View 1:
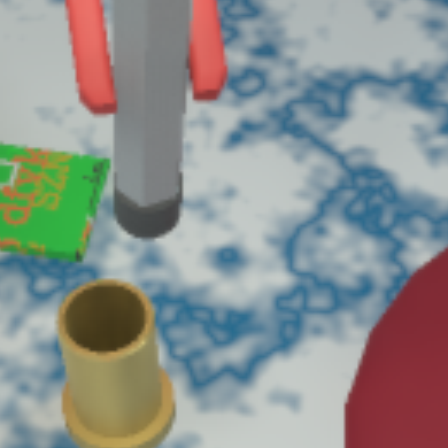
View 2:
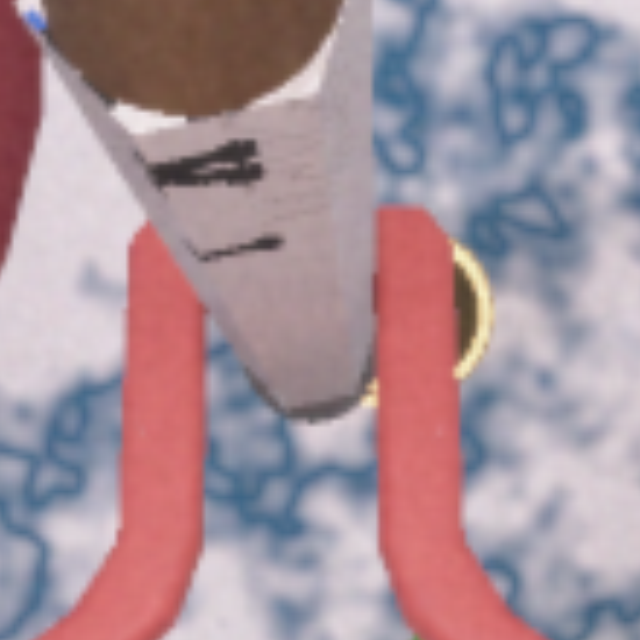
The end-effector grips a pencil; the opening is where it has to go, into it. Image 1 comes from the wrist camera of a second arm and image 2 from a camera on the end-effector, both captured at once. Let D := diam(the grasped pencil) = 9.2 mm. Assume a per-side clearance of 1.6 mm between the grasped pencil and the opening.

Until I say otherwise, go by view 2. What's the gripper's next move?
Tilt the pencil's tail end 3° to the right and 9° toward the bottom of the picture, pivoting on its leading end. Move the pencil 7.9 mm to the right and 3.1 mm toward the top of the picture. Then guide it straight in.
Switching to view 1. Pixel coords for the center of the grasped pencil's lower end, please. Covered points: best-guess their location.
[147, 213]
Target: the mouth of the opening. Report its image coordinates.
[105, 317]
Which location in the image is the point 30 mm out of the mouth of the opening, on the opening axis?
[84, 185]
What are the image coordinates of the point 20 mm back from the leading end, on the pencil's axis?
[149, 129]
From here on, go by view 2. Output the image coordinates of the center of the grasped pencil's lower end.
[312, 360]
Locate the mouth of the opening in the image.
[405, 313]
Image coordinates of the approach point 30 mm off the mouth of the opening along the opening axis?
[437, 318]
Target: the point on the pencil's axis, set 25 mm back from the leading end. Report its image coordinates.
[295, 305]
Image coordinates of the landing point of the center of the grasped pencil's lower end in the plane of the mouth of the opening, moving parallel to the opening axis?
[309, 351]
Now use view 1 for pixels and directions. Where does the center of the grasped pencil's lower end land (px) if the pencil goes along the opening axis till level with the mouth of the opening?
[154, 293]
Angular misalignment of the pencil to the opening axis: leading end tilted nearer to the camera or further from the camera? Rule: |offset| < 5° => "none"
further
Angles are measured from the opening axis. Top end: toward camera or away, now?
toward
